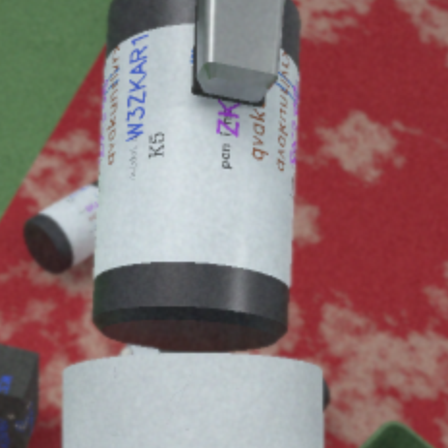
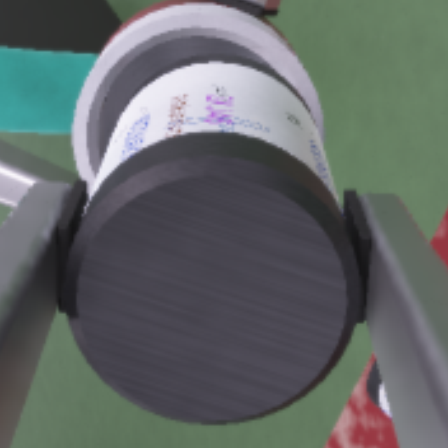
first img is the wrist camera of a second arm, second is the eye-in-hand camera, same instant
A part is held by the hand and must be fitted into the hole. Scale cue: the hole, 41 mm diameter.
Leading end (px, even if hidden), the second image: (216, 152)
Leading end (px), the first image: (189, 337)
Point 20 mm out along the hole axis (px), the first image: (192, 274)
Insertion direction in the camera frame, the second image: [0.00, -0.29, 0.96]
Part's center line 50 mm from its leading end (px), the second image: (213, 255)
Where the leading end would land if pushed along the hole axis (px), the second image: (215, 141)

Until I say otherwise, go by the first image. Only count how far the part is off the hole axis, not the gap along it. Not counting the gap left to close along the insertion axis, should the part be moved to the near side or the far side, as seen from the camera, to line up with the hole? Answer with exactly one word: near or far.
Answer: near

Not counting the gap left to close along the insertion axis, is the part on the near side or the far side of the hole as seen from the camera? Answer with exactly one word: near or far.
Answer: far
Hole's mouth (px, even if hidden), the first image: (192, 374)
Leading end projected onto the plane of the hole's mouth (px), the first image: (189, 377)
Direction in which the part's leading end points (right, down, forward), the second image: [0.02, -0.33, 0.94]

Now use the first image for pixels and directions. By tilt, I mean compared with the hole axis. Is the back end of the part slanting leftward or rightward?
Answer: It slants rightward.

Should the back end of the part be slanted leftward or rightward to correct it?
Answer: It should be slanted leftward.
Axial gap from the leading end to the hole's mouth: 8.0 mm
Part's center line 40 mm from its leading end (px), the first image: (198, 142)
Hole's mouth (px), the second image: (198, 139)
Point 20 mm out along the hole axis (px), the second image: (198, 166)
